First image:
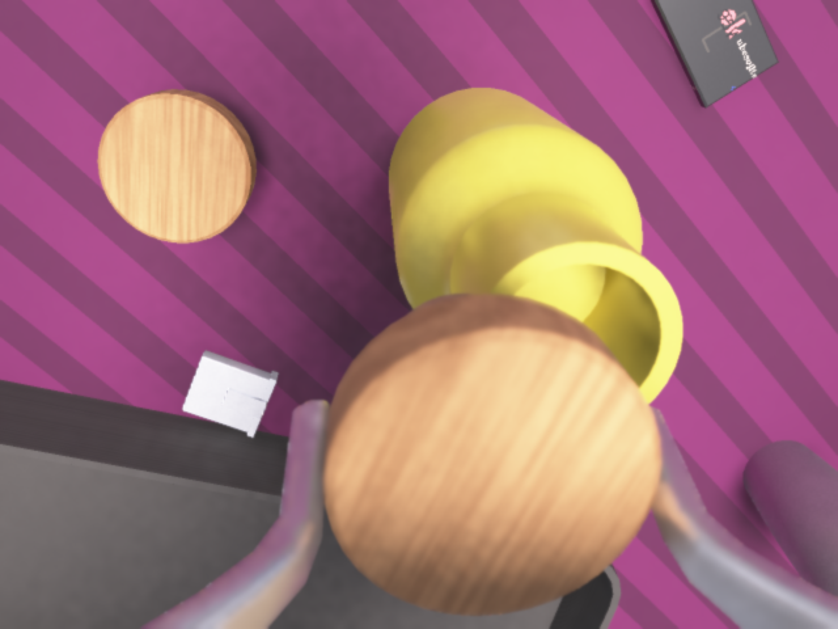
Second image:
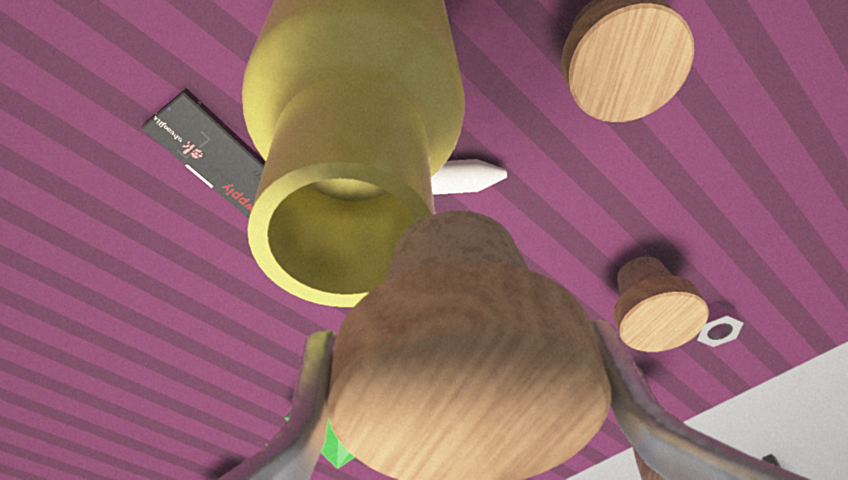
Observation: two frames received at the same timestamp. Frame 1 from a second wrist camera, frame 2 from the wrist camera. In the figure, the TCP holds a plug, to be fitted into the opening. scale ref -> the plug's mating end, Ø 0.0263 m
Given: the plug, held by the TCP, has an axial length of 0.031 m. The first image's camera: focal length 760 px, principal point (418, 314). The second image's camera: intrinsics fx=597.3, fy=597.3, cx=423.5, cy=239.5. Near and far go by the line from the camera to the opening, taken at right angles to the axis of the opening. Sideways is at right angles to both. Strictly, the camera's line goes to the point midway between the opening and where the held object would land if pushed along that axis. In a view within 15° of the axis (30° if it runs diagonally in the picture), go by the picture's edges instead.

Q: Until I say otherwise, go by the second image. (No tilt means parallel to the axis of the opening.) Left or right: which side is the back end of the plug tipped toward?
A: Left
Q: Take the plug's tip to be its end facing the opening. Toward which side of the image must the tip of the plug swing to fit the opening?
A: Left
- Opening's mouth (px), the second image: (344, 241)
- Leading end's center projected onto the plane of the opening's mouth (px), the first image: (453, 344)
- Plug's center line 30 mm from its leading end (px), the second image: (468, 411)
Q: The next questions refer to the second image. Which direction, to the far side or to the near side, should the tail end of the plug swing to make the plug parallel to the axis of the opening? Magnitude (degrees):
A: 0°
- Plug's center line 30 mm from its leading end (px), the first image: (494, 481)
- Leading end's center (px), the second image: (454, 259)
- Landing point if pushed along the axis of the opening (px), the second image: (452, 237)
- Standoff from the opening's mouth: 5.9 mm
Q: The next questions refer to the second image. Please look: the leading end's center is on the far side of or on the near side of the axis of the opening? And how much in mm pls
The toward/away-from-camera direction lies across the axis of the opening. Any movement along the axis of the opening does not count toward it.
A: Near side, 0.4 mm
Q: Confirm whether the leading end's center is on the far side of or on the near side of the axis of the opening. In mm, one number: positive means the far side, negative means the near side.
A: -0.4
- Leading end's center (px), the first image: (457, 360)
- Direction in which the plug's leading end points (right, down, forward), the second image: [-0.02, -0.64, 0.77]
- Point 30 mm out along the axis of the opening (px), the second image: (332, 380)
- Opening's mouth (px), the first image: (576, 345)
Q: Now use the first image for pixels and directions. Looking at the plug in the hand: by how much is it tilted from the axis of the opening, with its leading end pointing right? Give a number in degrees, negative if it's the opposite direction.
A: -1
